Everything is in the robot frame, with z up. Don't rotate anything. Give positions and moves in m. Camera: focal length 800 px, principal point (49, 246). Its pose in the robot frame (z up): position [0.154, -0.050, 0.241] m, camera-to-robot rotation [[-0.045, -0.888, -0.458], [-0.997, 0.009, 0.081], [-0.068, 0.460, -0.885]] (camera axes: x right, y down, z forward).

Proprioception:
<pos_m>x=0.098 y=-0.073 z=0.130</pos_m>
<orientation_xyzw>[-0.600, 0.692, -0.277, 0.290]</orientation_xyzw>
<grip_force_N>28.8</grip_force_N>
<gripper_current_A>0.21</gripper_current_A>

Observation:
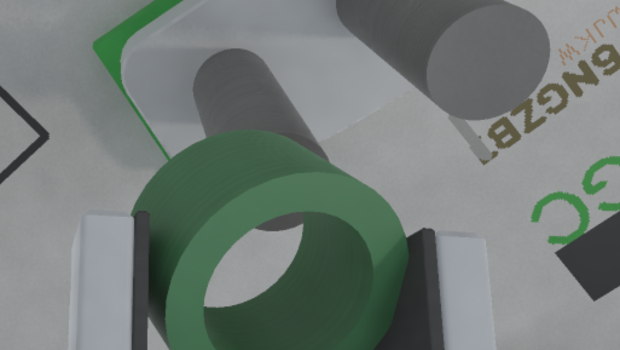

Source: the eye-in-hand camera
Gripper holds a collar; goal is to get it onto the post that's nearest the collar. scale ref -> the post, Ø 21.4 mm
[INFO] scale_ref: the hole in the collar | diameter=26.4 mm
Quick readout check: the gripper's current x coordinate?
0.098 m

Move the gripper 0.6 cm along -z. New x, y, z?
x=0.098 y=-0.073 z=0.124

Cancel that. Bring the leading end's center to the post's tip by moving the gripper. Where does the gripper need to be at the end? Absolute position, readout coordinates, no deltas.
x=0.096 y=-0.086 z=0.101
